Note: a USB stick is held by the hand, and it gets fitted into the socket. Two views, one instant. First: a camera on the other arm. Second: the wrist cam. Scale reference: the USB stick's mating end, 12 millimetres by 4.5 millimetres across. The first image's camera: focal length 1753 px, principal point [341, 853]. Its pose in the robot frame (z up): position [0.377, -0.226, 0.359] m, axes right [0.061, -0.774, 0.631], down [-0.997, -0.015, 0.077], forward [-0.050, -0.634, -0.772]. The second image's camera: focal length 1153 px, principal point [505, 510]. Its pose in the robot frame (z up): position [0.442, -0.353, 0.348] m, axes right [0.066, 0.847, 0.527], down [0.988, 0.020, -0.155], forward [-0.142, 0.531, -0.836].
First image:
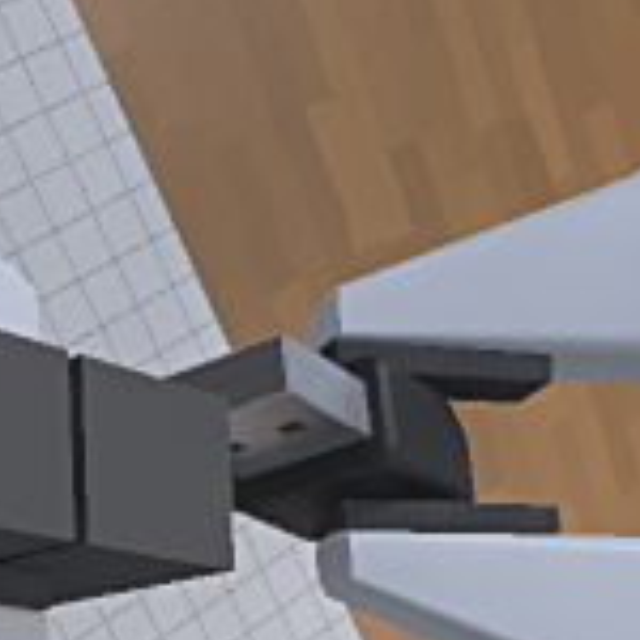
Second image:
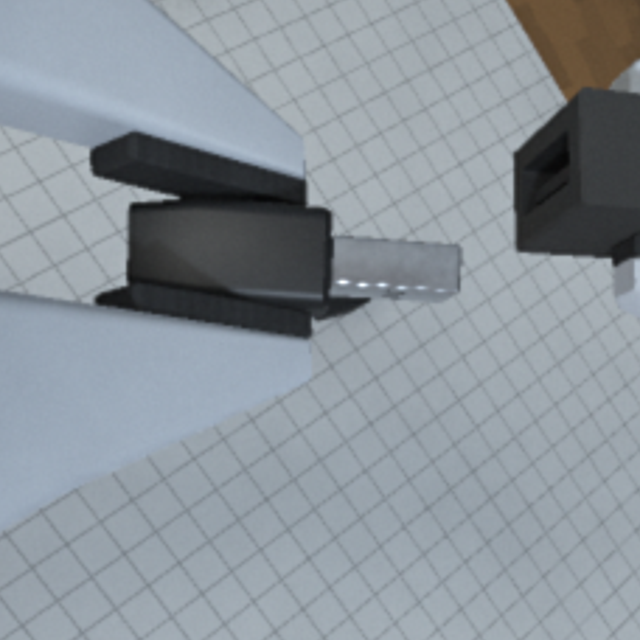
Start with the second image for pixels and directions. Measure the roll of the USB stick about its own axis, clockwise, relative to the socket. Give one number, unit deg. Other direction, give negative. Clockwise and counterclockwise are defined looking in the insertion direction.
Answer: 8

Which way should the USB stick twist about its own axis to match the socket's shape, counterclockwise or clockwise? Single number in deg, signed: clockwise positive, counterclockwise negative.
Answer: -8

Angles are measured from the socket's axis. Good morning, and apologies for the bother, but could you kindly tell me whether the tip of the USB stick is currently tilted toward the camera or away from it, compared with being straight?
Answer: Toward

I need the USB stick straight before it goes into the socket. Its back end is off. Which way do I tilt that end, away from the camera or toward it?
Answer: Toward the camera.

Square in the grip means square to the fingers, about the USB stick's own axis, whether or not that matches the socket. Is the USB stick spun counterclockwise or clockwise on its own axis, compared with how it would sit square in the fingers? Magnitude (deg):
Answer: 7° clockwise

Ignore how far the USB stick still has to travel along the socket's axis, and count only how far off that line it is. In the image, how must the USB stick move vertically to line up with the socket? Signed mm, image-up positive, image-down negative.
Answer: +10.3 mm

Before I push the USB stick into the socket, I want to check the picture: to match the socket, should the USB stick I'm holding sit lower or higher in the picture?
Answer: higher

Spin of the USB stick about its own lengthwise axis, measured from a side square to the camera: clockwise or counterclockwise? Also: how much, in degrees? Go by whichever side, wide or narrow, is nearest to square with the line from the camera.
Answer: 6° counterclockwise

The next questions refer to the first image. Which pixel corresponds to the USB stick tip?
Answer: [215, 386]

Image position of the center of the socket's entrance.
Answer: [132, 509]

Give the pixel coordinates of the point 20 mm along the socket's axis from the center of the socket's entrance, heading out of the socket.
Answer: [321, 550]

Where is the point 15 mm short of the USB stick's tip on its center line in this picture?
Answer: [320, 442]

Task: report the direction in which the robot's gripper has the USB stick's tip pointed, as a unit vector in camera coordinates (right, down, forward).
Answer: [-0.49, -0.06, -0.87]

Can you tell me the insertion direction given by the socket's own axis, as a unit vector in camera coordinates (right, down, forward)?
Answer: [-0.62, 0.00, -0.78]

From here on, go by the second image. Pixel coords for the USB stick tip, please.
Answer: [452, 275]

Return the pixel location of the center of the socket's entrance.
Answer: [544, 175]

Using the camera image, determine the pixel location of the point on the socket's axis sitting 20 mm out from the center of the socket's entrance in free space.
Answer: [347, 157]

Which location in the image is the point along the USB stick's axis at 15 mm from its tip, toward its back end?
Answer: [296, 264]

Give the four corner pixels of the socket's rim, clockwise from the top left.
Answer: [521, 169], [568, 128], [569, 182], [522, 218]

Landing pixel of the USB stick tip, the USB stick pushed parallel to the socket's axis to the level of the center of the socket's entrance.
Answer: [544, 280]

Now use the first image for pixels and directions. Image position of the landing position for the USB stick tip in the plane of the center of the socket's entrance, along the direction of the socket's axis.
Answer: [118, 357]

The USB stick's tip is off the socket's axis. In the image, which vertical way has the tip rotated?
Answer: Up

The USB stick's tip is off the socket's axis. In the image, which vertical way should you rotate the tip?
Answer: Down
